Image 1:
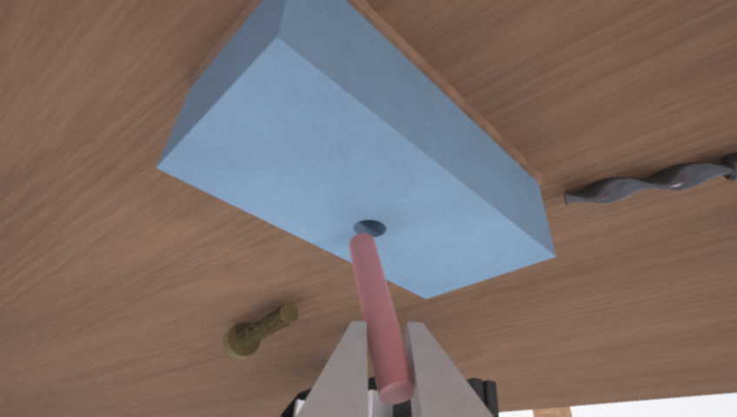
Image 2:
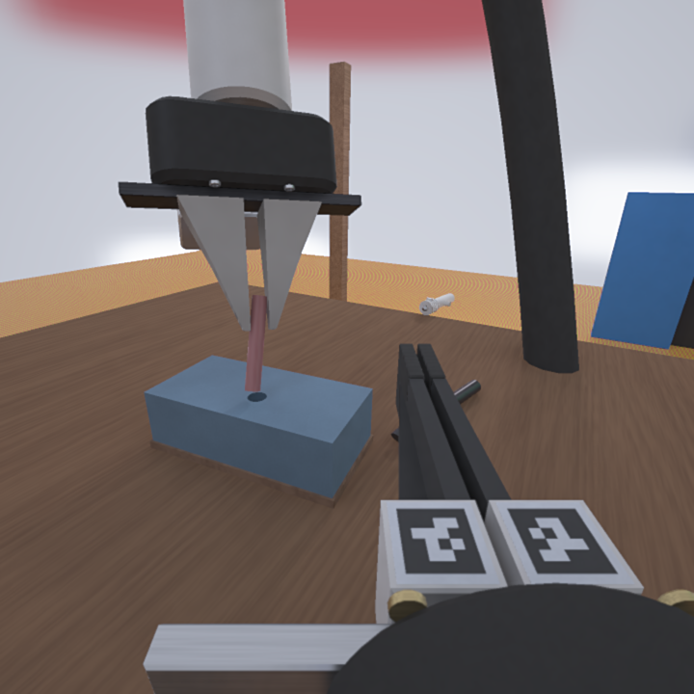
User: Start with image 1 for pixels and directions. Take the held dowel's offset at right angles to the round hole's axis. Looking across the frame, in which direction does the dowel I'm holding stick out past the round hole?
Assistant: To the left.
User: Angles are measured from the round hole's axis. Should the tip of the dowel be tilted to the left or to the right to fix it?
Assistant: The tip should be tilted to the right.
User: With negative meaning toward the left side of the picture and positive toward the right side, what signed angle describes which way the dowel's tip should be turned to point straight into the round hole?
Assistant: +11°
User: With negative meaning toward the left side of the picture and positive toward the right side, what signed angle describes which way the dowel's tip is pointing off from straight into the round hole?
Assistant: -11°
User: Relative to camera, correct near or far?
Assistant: Near
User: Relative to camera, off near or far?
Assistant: Far
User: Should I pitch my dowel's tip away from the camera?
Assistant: No.
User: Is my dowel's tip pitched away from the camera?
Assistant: Yes.
